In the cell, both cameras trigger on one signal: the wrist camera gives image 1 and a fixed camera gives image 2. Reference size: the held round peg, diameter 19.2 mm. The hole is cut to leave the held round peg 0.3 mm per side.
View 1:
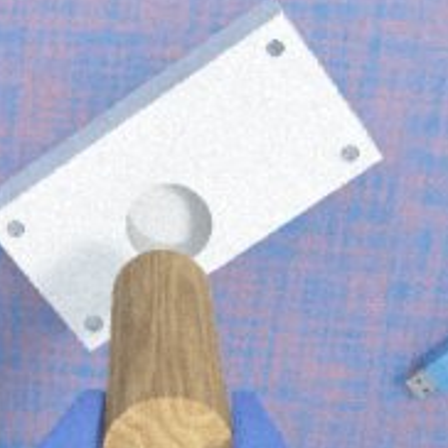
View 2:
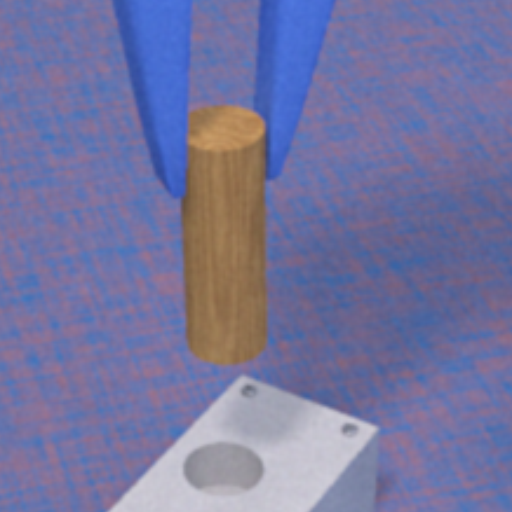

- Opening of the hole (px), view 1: (168, 224)
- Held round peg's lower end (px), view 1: (162, 295)
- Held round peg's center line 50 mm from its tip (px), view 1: (167, 424)
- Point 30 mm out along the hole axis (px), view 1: (166, 275)
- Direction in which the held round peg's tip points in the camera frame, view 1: [-0.07, -0.26, 0.96]
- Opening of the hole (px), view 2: (223, 468)
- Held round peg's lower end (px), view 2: (226, 339)
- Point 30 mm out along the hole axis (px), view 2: (224, 371)
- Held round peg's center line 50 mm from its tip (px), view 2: (222, 160)
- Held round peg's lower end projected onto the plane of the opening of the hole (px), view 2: (225, 466)
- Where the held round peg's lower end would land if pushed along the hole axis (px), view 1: (165, 226)
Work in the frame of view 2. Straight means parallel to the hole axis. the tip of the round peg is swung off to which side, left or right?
right
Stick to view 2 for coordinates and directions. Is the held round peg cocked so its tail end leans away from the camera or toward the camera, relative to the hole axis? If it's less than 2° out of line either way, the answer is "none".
none
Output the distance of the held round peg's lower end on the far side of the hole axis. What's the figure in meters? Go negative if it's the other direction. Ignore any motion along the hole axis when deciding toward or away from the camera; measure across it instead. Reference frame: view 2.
+0.0008
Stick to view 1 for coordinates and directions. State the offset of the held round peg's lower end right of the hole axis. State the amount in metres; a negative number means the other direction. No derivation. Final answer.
-0.0008
